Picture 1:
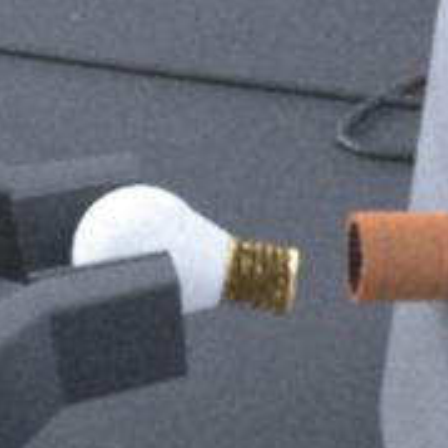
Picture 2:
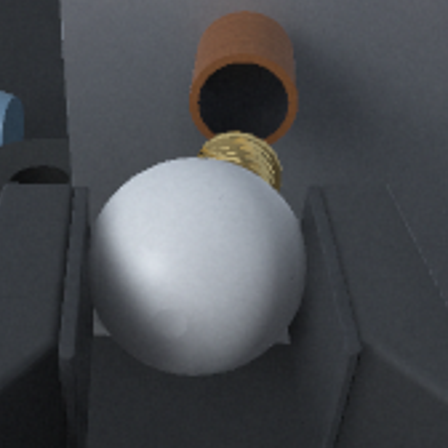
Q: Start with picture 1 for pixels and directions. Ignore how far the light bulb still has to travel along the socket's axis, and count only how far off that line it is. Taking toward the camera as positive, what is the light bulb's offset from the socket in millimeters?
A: -2.9 mm
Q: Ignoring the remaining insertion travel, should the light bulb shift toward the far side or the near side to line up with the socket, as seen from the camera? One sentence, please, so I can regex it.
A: It should shift toward the near side.
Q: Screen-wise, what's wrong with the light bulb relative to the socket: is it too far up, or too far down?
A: It's too far down on the screen.
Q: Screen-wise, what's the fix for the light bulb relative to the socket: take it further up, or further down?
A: Take it further up on the screen.
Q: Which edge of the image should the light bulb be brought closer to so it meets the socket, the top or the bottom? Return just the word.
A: top
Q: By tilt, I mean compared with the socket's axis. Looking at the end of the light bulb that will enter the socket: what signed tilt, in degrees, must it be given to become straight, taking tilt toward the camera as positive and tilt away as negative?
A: -2.8°
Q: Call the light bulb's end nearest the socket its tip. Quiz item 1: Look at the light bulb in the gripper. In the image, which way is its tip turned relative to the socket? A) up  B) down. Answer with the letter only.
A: B
